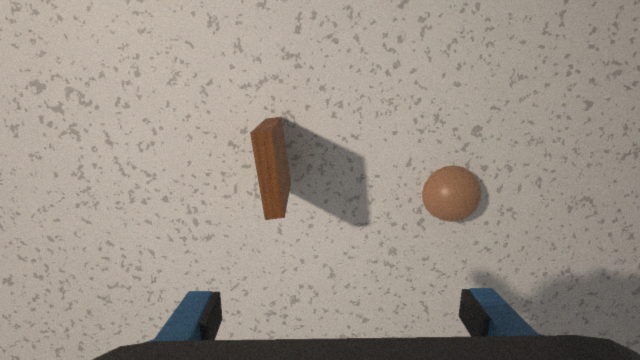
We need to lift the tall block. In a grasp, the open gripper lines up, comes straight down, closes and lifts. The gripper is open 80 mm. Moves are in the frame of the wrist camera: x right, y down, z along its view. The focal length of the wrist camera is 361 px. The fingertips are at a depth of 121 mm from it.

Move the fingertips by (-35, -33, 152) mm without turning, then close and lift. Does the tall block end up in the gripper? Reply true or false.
true
